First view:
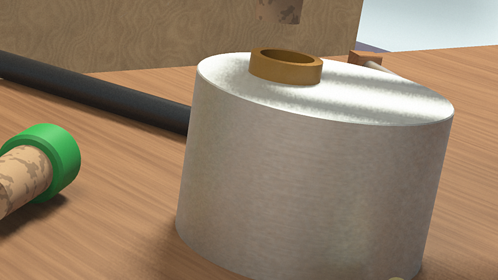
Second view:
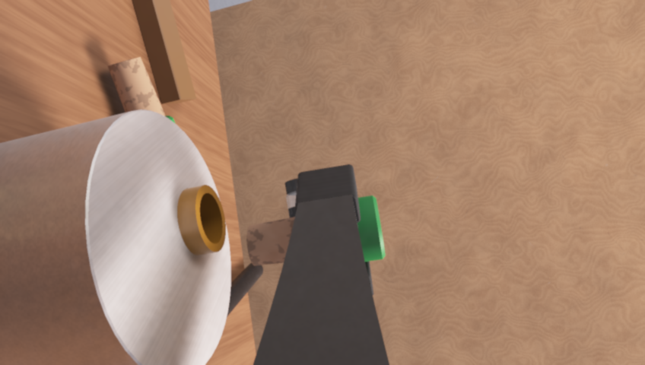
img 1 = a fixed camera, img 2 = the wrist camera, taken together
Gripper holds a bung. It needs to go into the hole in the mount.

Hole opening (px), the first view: (287, 56)
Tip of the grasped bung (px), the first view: (277, 20)
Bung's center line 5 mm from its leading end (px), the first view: (279, 3)
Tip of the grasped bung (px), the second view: (252, 245)
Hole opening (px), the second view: (211, 218)
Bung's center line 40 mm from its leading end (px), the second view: (374, 227)
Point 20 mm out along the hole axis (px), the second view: (275, 205)
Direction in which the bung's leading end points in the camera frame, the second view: [-0.98, 0.16, 0.10]
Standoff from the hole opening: 6.7 mm
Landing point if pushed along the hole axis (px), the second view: (233, 248)
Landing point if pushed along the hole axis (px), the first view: (273, 43)
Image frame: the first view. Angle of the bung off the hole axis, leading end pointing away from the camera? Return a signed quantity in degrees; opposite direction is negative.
-4
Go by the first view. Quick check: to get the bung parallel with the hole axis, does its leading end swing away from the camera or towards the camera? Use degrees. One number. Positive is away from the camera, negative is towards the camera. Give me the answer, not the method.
4
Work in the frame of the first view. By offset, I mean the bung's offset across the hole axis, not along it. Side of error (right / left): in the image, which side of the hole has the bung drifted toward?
Left
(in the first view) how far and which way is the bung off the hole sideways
4.6 mm left
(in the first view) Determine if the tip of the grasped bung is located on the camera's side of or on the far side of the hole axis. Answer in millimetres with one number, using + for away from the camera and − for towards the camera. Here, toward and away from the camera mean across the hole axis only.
16.1
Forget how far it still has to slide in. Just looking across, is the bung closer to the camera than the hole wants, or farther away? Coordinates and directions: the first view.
farther away
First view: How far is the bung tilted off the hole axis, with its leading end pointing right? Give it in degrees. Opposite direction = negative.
2
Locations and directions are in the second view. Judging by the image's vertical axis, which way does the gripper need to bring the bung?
Up
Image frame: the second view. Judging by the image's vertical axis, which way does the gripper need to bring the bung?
Up
